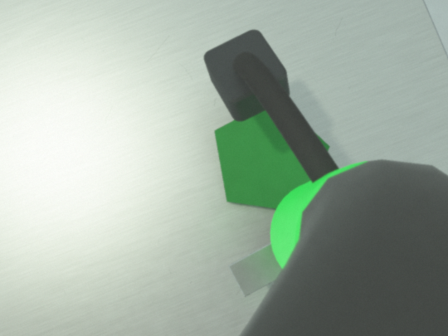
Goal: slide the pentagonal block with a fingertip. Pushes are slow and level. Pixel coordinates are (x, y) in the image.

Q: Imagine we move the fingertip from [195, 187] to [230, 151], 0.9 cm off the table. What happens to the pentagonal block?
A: It slides, and turns clockwise by about 10° (seen from above).
